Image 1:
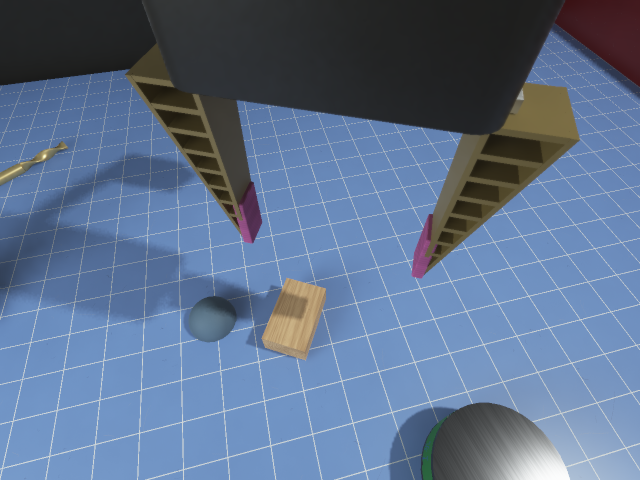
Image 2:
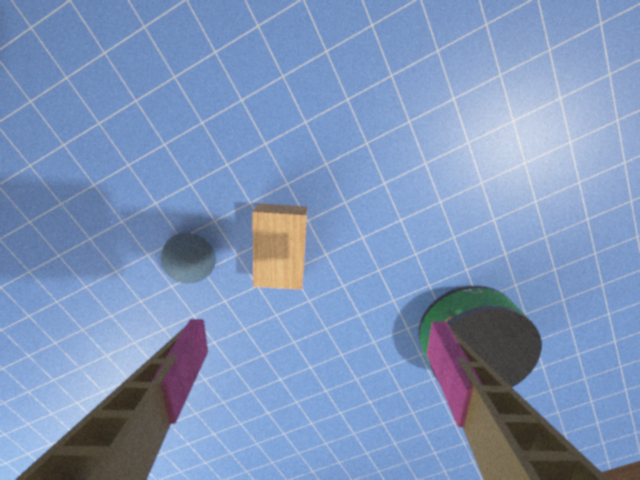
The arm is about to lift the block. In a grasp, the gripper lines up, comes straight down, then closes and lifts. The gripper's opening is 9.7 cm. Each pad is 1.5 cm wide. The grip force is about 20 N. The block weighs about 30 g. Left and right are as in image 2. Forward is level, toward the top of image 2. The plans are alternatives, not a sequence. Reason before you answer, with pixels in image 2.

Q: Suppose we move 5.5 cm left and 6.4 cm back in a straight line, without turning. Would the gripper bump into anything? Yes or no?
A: Path of the gripper's tip: (317, 337) to (209, 441)
Height above the table: 12.4 cm to 12.4 cm
Nothing is in the way.
Answer: No

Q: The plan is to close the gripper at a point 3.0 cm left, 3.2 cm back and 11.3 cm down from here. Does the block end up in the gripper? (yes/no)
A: Open fingertips: (219, 277) and (343, 279)
Their height above the table: 1.1 cm
Way in: clear.
The fingers overlap it by 1.2 cm from their tips.
Width at the pads: 3.6 cm
Once gripped, the pads press on it head-on.
Weight: about 30 g
Center of mass: (280, 246), 2.6 cm horizontally from the middle of where it's gripped
The pads can hold that.
Answer: yes

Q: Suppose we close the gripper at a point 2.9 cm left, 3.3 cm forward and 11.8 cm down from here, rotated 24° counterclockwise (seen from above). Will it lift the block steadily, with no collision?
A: Open fingertips: (220, 220) and (341, 169)
Their height above the table: 0.6 cm
Way in: clear.
The fingers overlap it by 1.7 cm from their tips.
They meet a corner or a slope.
That's too steep for friction to hold.
Answer: No

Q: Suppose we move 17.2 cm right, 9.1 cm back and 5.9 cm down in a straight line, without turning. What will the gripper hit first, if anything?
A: Path of the gripper's tip: (317, 337) to (565, 391)
Height above the table: 12.4 cm to 6.5 cm
Nothing is in the way.
Answer: Nothing

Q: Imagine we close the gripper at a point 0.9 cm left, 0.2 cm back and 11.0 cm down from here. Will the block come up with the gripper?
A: Open fingertips: (242, 244) and (372, 246)
Their height above the table: 1.4 cm
Way in: clear.
The fingers overlap it by 0.9 cm from their tips.
Width at the pads: 3.6 cm
Once gripped, the pads press on it head-on.
Weight: about 30 g
Center of mass: (280, 246), 0.2 cm horizontally from the middle of where it's gripped
The pads can hold that.
Answer: Yes
